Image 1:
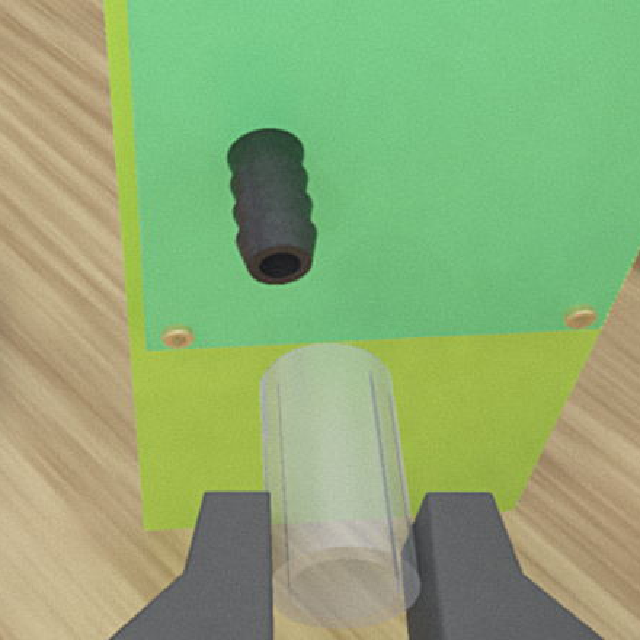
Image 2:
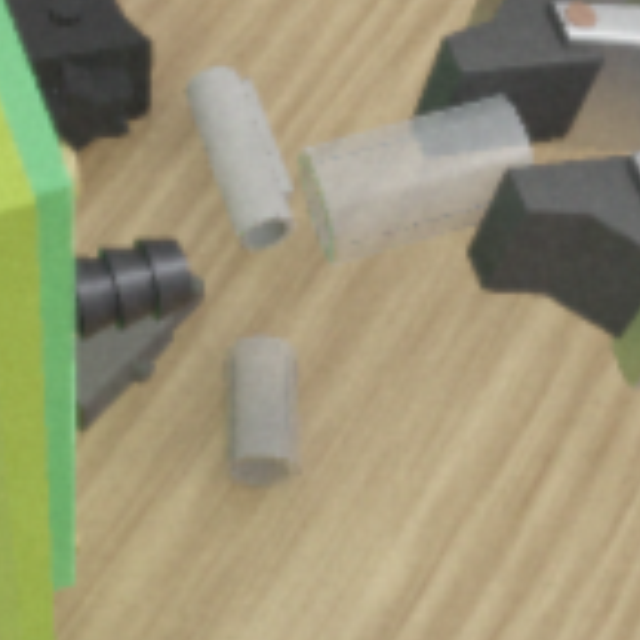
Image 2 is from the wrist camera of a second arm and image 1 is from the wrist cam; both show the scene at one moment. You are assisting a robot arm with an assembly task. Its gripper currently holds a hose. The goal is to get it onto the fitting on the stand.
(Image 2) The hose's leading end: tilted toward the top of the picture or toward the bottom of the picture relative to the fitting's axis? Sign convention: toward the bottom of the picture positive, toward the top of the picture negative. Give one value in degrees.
1
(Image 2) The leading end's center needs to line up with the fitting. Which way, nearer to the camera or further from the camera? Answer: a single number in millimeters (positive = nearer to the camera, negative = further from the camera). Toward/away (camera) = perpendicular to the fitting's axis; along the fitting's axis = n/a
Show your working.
Image 2: leading end at [316, 207], fitting at [181, 270]
Image 1: leading end at [325, 386], fitting at [279, 265]
Let g be the gap along the axis, d the offset away from image 2's camera, and s the offset downward in image 2
s ≈ -3.6 mm
In image 2 it looks 19.0 mm out along the axis: 0.97 g - 0.22 d = 19.0
In image 1 it looks 15.1 mm out along the axis: 0.79 g + 0.56 d + 0.24 s = 15.1
Solving: g = 19.7 mm, d = 0.7 mm
=> 0.7
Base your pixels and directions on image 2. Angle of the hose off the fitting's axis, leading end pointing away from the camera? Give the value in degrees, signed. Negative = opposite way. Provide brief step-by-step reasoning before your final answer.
Leading end at [316, 207]
20 mm back along its center line: [459, 168]
If it were straight, that would be at [452, 174]
The difference has a component of 10.5 px nearer to the camera
At about 3.0 px/mm, that's 10.5 / 3.0 = 3.5 mm
Its rear end leans asin(3.5 / 20) = 10° that way, so its leading end points further from the camera
=> 10
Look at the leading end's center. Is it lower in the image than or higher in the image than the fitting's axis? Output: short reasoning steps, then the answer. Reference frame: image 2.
Leading end at [316, 207], fitting at [181, 270]
Gap along the axis ≈ 19.6 mm
Pushed straight on, it lands at [173, 243]
Its miss has a component of 28.1 px toward the top of the picture
Scale that way ≈ 7.88 px/mm
Offset = 28.1 / 7.88 = 3.6 mm
=> Higher
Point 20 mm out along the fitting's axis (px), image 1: [296, 396]
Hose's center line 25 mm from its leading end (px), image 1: [341, 565]
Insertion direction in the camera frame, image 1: [-0.06, -0.80, 0.60]
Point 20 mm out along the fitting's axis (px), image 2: [327, 233]
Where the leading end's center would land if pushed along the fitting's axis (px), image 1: [306, 258]
